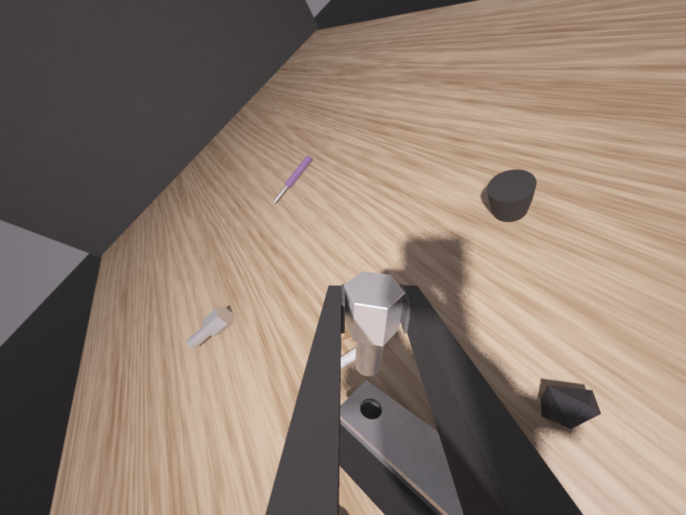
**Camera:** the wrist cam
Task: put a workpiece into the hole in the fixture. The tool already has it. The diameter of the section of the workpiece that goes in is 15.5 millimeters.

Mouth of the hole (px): (371, 408)
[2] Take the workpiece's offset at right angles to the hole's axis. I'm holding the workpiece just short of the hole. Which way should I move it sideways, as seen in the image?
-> Right.
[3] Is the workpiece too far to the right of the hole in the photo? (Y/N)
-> N
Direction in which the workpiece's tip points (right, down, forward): [0.00, 0.84, 0.54]
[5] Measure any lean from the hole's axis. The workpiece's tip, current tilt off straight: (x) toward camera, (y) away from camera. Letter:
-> y
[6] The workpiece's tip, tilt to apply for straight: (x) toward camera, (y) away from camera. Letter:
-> x
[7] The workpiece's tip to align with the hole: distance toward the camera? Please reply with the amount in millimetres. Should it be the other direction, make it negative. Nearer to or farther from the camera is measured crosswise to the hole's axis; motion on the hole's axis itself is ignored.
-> -7
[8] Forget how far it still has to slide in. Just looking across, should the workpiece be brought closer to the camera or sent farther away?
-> farther away
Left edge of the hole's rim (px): (359, 407)
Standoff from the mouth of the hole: 46 mm
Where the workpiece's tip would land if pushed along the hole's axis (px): (365, 417)
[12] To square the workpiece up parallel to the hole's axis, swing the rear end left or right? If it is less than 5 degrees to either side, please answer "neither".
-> neither
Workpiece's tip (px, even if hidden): (367, 366)
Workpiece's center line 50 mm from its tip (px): (372, 306)
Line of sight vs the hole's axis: 36 degrees
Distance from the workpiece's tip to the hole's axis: 8 mm
